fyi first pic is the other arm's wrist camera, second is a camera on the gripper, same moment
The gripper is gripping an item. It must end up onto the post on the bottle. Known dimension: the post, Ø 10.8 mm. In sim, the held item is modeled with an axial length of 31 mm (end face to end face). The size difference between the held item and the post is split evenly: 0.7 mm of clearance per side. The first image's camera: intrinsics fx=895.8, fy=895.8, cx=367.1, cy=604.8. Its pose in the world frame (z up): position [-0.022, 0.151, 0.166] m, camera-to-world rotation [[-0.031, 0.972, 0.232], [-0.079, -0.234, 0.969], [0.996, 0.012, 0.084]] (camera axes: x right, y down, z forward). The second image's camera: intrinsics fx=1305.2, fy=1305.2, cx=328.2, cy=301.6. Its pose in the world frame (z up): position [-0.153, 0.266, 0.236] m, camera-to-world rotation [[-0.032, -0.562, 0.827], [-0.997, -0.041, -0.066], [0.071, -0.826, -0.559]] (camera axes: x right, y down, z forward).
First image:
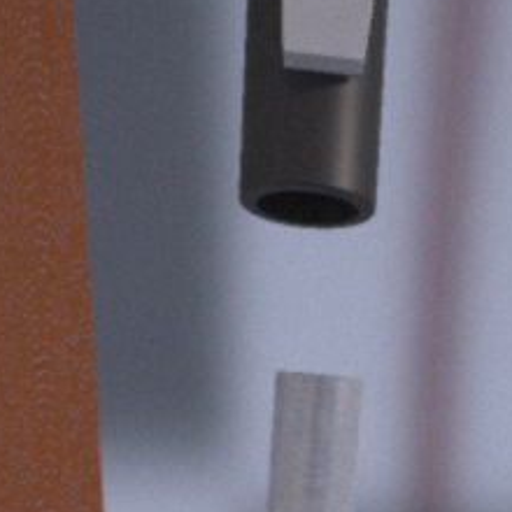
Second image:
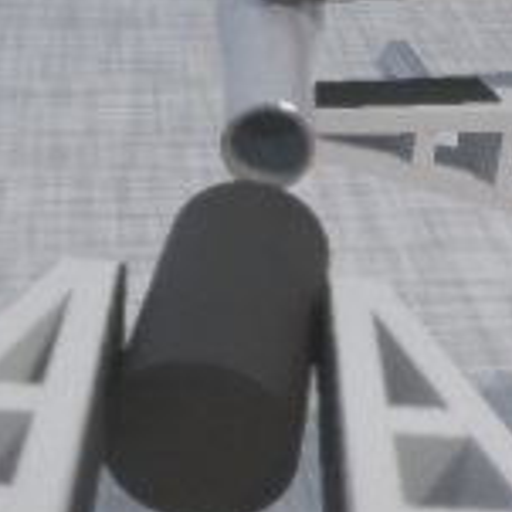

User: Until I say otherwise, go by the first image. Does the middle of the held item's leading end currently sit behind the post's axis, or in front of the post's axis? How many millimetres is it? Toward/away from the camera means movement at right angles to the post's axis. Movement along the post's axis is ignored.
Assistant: 1.7 mm behind
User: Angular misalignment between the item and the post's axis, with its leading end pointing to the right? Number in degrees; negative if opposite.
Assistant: +1.3
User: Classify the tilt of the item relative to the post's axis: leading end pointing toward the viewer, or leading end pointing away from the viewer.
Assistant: Toward
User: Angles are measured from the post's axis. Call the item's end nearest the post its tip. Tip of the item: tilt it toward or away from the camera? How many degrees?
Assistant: Away, 6.4°
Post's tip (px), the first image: (320, 375)
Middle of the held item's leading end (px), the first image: (307, 208)
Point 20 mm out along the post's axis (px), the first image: (333, 198)
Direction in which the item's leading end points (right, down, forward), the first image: [-0.06, 0.99, 0.12]
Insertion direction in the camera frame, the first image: [-0.09, 0.97, 0.23]
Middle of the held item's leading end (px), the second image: (249, 252)
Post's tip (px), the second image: (268, 147)
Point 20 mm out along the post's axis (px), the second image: (268, 231)
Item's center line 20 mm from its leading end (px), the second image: (219, 365)
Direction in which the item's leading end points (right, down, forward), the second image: [0.08, -0.52, 0.85]
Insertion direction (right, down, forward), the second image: [-0.04, -0.51, 0.86]
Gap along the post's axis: 18.9 mm
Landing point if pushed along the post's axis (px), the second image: (252, 171)
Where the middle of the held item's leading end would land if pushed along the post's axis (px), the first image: (295, 373)
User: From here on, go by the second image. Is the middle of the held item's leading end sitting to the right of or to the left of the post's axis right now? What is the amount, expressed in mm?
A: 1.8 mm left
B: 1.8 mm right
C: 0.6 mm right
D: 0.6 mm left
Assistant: A
